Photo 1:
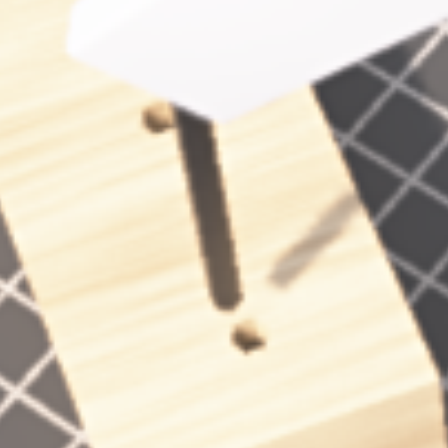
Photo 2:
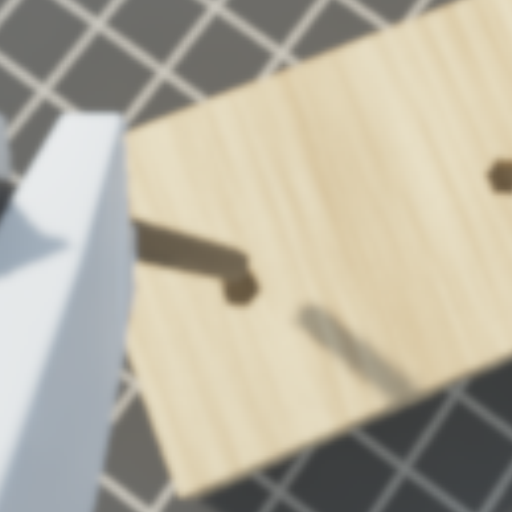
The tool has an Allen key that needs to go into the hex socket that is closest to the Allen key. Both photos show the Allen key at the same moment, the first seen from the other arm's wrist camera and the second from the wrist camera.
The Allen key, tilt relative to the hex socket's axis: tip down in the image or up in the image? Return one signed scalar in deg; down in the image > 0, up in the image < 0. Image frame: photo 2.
-4

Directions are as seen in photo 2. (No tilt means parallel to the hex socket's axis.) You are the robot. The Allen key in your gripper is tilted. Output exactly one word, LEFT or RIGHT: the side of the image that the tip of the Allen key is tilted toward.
RIGHT

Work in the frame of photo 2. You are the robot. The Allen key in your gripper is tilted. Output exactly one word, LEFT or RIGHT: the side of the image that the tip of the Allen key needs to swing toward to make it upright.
LEFT

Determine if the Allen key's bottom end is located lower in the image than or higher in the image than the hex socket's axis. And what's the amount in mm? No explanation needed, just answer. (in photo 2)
1.2 mm higher

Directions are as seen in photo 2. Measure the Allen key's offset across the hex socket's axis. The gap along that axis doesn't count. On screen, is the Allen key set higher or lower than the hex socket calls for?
higher

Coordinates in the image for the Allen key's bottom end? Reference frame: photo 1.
x=226, y=298

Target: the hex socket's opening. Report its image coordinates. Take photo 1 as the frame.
x=249, y=335

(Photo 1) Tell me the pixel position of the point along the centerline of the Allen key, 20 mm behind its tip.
x=207, y=199

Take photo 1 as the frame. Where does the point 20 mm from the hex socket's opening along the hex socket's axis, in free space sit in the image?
x=217, y=210

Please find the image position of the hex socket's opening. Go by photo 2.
x=240, y=287

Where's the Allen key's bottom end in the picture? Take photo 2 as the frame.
x=235, y=264

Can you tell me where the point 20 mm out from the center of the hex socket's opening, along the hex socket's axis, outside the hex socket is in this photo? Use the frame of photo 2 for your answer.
x=222, y=257

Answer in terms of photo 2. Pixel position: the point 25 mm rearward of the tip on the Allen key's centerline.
x=157, y=245

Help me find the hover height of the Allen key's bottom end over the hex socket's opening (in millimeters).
6.4

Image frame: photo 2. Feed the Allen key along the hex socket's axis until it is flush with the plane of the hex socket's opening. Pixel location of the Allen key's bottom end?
x=240, y=274

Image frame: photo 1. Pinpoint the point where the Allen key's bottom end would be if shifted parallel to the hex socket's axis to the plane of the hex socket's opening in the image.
x=236, y=336
